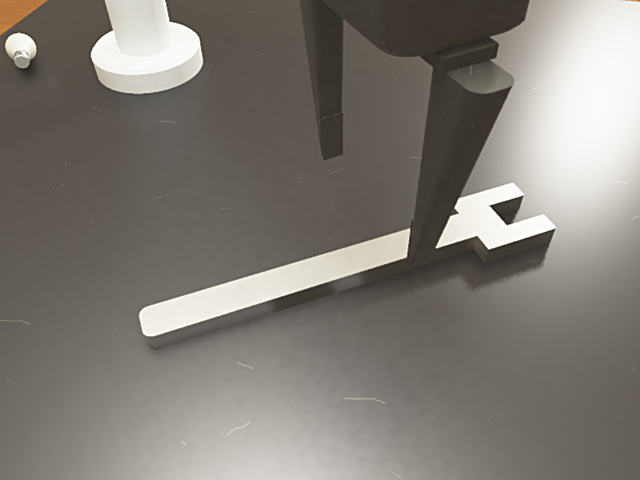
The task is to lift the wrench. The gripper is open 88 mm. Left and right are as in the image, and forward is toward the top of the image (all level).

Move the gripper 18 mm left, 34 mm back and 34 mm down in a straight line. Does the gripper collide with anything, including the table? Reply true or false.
false
